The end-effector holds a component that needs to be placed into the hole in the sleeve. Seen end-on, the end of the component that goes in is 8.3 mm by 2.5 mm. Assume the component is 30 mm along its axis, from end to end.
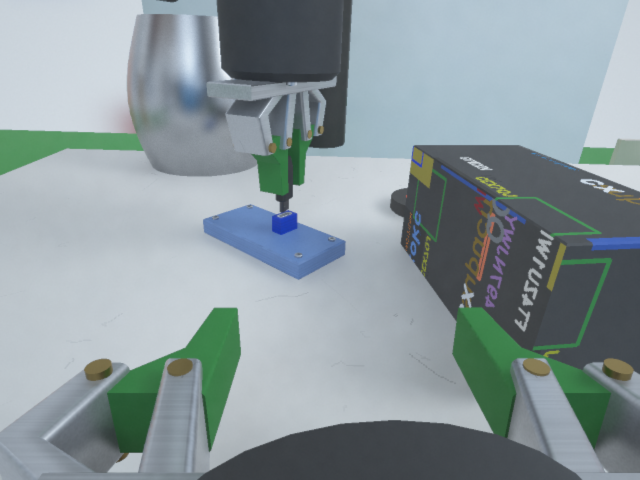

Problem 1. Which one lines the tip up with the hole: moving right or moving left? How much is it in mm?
0.1 mm right
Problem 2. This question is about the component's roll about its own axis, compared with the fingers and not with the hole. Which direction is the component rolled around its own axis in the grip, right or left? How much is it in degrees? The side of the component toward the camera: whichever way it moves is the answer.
Hard to tell from this view: somewhere between 15° left and 17° right. A closer look or another angle would help.
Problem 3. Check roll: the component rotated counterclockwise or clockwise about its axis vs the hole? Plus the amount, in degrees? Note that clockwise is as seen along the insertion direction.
Hard to tell from this view: somewhere between 1° counterclockwise and 33° counterclockwise. A closer look or another angle would help.
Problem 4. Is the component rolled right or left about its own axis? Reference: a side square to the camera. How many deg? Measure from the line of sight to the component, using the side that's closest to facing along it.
Unclear from this view: somewhere between 40° left and 8° left. I'd look again from closer, or from another side.
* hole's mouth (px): (284,214)
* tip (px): (284,210)
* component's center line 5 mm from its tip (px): (284,202)
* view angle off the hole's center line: 68°
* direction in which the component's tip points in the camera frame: [-0.03, 0.90, 0.43]
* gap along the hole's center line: 2.6 mm
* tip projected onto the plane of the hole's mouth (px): (284,214)
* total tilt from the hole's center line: 0°
